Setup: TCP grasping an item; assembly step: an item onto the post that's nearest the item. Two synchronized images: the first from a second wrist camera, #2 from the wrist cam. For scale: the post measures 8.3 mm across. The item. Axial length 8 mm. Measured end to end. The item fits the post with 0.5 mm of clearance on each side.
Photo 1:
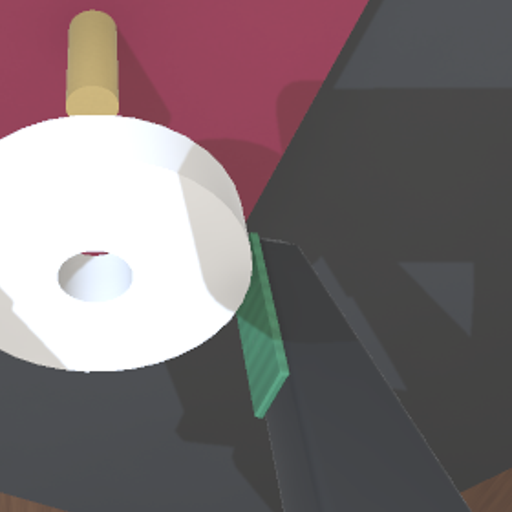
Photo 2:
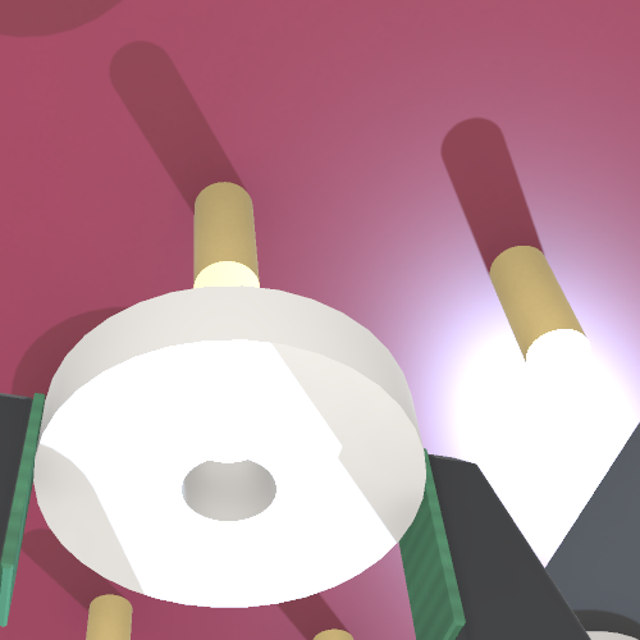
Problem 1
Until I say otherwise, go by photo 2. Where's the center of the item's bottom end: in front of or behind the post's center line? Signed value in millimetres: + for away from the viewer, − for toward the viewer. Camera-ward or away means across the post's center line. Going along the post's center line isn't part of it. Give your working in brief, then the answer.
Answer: Photo 2: leading end at (227, 431), post at (226, 289)
Photo 1: leading end at (94, 230), post at (92, 106)
Let g be the gap along the axis, d the offset away from photo 2's camera, and s the offset to the right in photo 2
s ≈ -0.4 mm
In photo 2 it looks 14.9 mm out along the axis: 0.55 g + 0.84 d = 14.9
In photo 1 it looks 16.3 mm out along the axis: 0.63 g - 0.77 d + 0.03 s = 16.3
Solving: g = 26.4 mm, d = 0.4 mm
Final answer: +0.4
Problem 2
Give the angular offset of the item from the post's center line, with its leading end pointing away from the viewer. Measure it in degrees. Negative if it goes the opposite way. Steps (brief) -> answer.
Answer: If it were straight, the item would be seen about 41° from end-on
It's seen about 45° from end-on
Its tail end leans 45 - 41 = 4° away from the viewer, so its leading end points toward the viewer
Final answer: -4
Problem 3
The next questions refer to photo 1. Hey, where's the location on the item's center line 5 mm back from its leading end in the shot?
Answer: (94, 258)
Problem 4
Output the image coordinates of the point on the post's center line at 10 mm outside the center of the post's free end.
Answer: (91, 150)
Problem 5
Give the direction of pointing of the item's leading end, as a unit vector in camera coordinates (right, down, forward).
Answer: [0.01, -0.63, 0.77]
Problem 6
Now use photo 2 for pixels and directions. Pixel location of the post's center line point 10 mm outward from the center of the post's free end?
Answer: (228, 336)
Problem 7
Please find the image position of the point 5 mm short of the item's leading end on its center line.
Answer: (228, 466)
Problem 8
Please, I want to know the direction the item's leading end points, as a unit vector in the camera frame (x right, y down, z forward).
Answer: [0.01, -0.64, 0.77]
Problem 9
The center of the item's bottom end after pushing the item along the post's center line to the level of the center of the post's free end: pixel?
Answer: (223, 293)
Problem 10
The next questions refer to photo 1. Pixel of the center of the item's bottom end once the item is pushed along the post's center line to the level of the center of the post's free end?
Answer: (94, 104)
